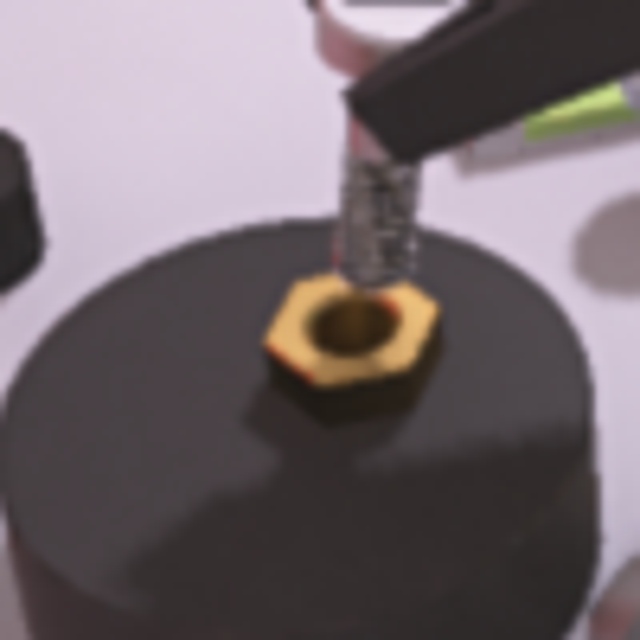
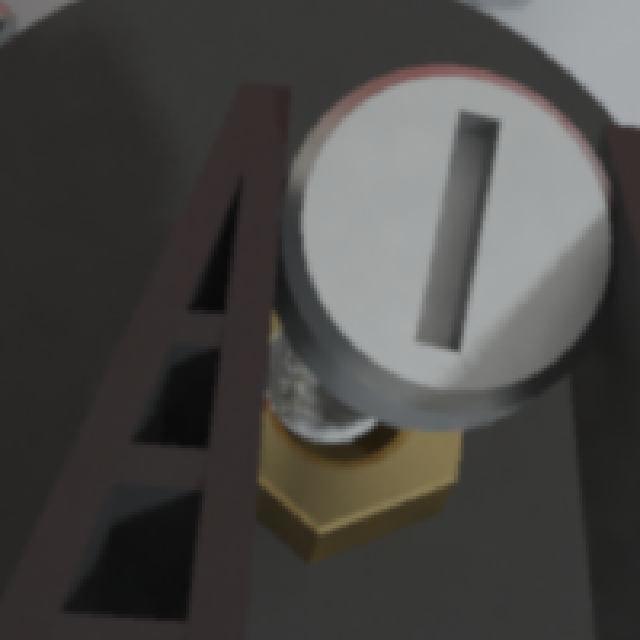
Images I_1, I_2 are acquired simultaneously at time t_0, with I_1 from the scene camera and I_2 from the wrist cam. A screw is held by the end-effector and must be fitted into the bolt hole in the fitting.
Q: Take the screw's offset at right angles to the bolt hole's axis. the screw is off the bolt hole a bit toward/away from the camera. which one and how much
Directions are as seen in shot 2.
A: toward, 4.1 mm
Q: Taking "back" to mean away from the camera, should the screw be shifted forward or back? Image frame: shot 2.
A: back
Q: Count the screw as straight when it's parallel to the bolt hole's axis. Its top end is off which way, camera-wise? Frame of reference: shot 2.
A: Toward the camera.
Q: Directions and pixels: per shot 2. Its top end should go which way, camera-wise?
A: Away from the camera.
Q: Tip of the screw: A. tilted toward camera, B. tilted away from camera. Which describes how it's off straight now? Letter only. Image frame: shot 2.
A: B
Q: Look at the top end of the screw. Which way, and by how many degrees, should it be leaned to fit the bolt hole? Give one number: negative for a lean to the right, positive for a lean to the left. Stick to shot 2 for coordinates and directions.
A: +7°
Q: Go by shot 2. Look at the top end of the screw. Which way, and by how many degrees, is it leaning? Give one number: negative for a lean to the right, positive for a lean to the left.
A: -7°
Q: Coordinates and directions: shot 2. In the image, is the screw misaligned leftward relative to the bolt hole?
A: Yes
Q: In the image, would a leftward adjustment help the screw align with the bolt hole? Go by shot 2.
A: No
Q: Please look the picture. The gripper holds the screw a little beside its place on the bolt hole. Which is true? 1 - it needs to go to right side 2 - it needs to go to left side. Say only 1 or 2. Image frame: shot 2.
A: 1
